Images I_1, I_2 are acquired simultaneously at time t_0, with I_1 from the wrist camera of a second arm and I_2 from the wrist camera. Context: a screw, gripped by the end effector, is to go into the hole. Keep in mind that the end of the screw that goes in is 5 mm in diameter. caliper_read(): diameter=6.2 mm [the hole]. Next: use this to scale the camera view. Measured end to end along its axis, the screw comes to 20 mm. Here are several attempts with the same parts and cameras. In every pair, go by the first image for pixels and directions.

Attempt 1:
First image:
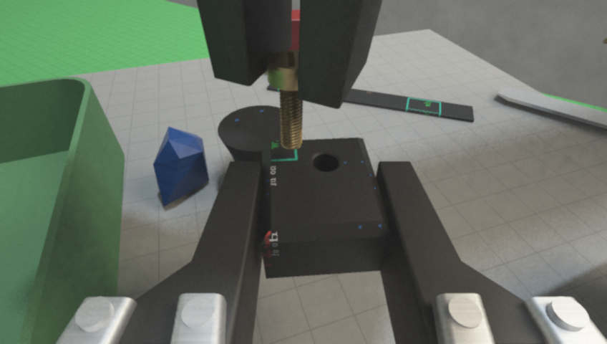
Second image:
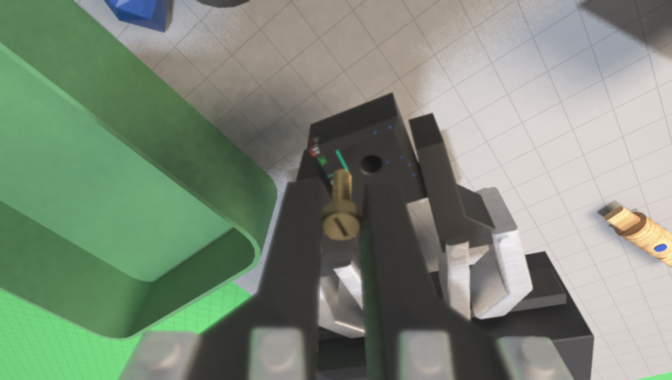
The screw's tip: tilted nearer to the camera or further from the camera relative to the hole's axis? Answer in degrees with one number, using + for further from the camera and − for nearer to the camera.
-2.3

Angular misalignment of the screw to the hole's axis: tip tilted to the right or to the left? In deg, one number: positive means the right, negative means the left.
-0.8
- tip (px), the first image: (291, 143)
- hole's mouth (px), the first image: (325, 161)
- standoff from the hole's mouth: 3.8 mm

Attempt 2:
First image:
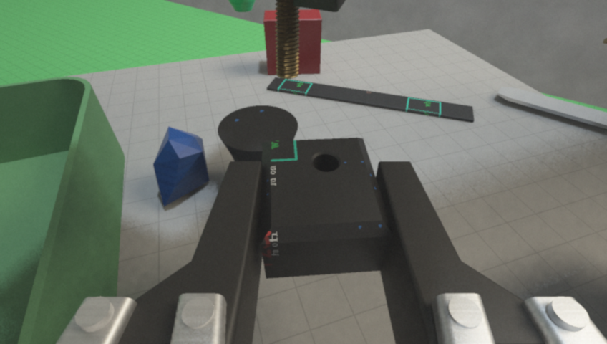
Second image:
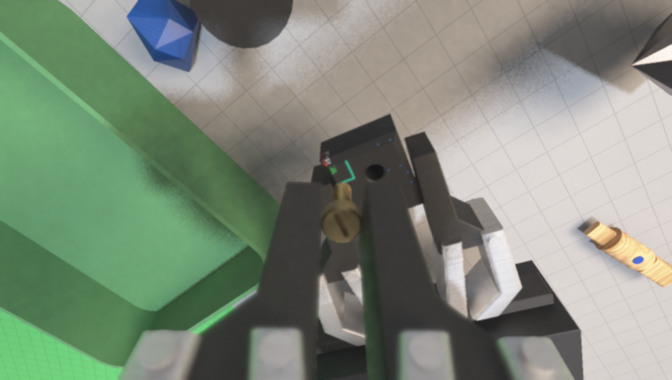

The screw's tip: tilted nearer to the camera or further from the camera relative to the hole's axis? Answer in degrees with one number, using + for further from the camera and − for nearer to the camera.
-9.5

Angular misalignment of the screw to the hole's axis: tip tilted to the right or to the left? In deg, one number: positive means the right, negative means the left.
-1.2
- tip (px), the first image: (287, 75)
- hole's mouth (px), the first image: (325, 161)
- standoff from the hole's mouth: 17.7 mm

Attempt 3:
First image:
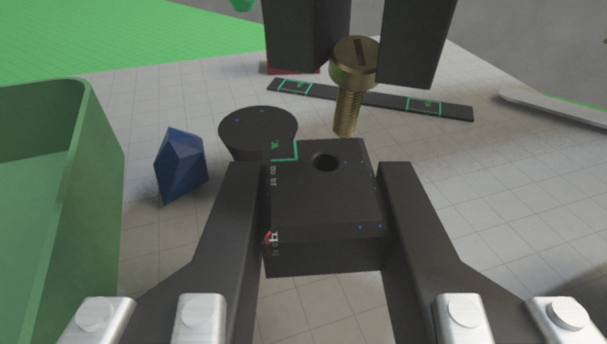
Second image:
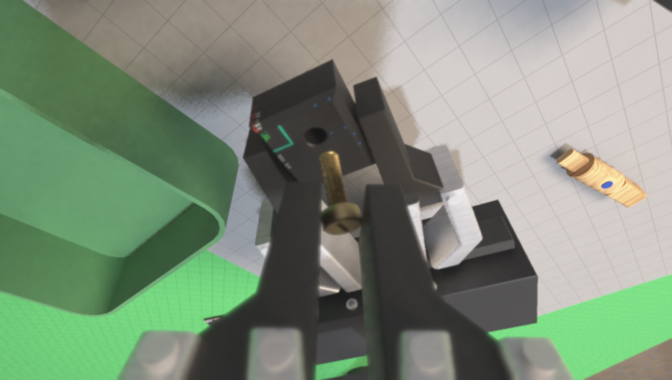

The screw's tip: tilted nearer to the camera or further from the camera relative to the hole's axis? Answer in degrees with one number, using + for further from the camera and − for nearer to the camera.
14.1

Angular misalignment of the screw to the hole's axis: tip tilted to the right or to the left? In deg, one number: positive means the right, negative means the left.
-3.0
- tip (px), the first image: (343, 129)
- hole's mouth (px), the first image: (325, 161)
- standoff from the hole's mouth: 9.5 mm

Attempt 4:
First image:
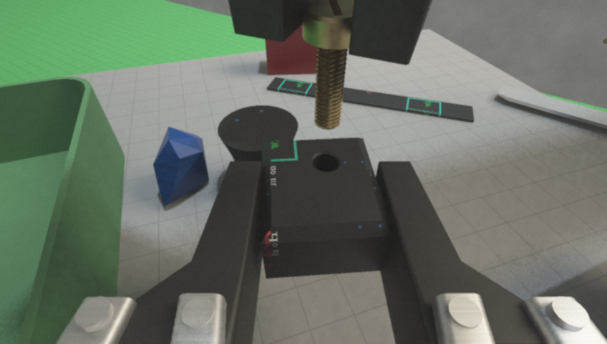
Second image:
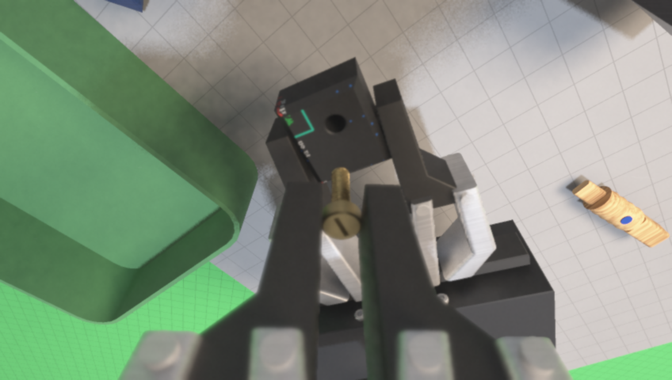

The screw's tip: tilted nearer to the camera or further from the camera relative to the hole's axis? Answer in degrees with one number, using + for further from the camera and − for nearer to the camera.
0.0

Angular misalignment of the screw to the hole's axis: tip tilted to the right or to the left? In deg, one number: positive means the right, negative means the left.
0.0
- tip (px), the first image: (327, 122)
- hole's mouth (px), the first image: (325, 161)
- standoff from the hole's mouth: 16.2 mm

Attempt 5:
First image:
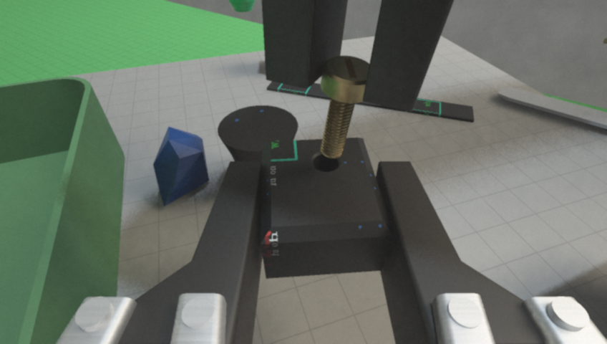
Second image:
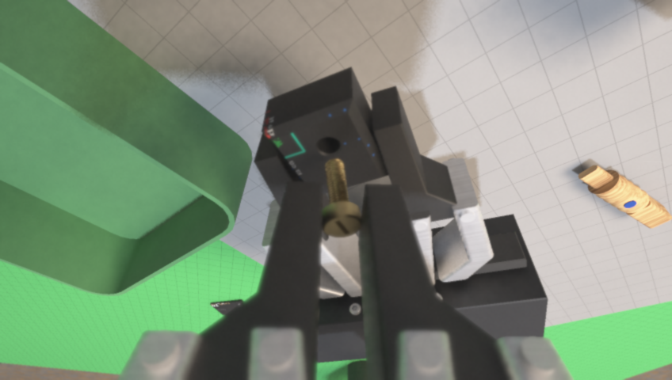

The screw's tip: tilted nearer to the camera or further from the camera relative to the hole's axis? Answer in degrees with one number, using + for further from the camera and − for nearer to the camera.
1.7

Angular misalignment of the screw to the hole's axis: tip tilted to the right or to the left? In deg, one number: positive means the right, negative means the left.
-5.6
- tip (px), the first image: (331, 151)
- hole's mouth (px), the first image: (325, 161)
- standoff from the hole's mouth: 5.2 mm

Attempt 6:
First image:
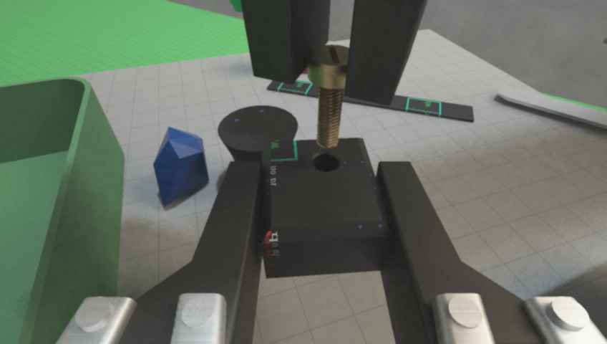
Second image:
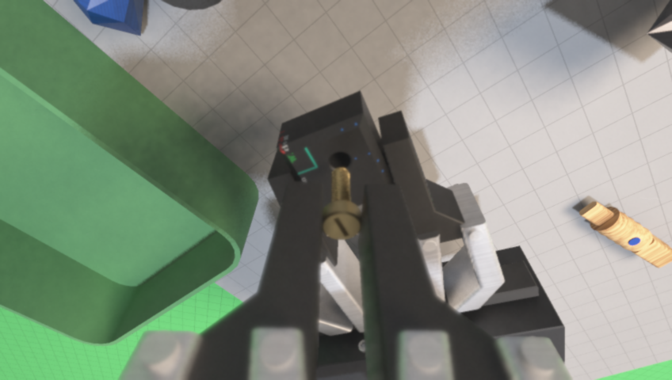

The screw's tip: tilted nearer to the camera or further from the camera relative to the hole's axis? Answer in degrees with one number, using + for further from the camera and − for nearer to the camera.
0.0

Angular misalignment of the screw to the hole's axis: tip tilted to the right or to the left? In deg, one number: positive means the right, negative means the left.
0.0
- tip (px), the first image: (327, 141)
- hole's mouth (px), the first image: (325, 161)
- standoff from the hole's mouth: 6.0 mm
